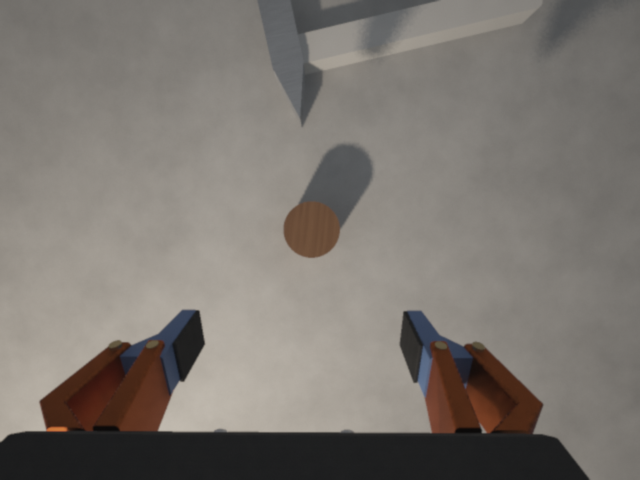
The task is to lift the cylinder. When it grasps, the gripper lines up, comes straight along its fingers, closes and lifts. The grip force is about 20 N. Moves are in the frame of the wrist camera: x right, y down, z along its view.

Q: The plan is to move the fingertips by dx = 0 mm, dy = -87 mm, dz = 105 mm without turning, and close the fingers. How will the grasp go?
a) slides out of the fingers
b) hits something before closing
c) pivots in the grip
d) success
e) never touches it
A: a

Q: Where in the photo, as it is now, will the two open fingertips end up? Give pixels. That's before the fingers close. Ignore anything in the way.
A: (251, 192) and (367, 192)
